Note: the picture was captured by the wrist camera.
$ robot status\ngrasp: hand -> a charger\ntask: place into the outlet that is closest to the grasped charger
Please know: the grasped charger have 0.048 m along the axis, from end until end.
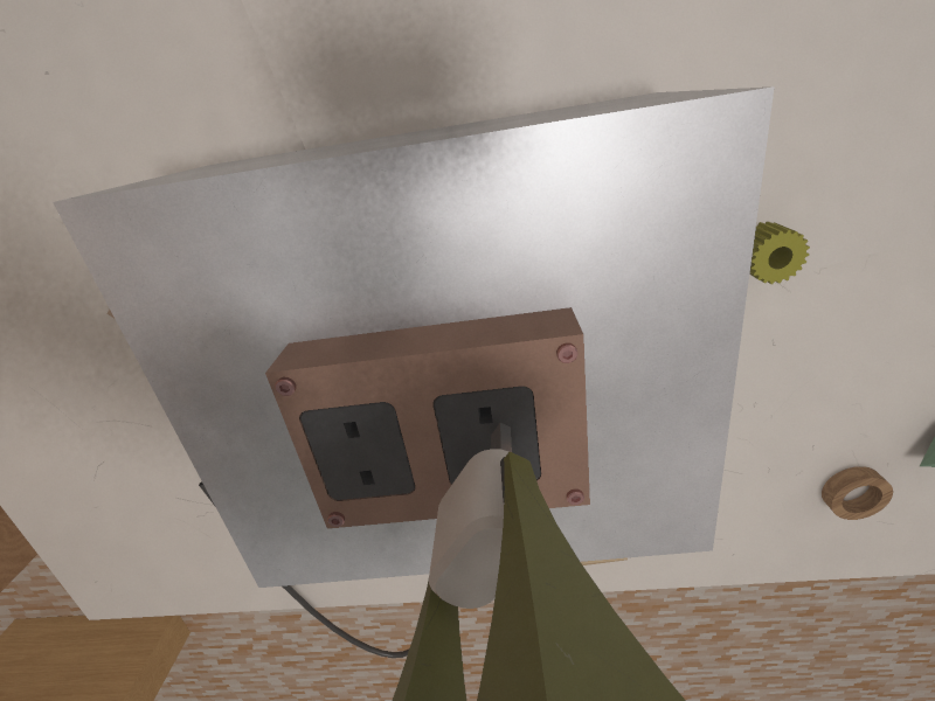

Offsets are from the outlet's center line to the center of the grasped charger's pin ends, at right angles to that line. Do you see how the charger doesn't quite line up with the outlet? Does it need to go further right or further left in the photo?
It needs to go further right.
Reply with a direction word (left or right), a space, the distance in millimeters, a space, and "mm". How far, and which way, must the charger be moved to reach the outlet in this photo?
right 2 mm
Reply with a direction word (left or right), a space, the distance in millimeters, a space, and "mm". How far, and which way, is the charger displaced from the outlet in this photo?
left 2 mm
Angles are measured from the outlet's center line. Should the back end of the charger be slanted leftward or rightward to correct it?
It should be slanted rightward.
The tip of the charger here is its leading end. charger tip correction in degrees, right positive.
-2
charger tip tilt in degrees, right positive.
2
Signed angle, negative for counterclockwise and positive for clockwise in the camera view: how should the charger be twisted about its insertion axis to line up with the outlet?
-37°
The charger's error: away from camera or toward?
Away from the camera.
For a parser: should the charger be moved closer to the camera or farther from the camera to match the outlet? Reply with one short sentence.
It should be moved closer to the camera.
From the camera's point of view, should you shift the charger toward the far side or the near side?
The near side
